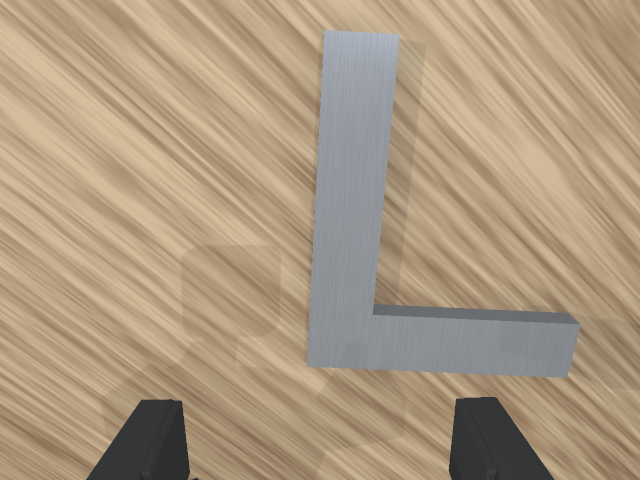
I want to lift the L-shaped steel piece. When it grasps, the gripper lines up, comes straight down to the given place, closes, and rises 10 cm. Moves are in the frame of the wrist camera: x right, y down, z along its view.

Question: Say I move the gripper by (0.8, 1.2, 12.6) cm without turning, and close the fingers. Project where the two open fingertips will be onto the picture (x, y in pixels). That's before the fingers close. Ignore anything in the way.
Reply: (274, 353) and (396, 352)

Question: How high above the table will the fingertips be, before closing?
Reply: 0.7 cm

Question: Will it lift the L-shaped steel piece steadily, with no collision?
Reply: No

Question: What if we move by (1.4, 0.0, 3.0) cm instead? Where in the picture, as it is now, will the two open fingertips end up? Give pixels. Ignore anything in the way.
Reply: (262, 394) and (470, 392)

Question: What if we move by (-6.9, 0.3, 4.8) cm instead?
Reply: (19, 384) and (202, 383)

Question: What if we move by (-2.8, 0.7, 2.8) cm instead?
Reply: (115, 421) and (326, 420)
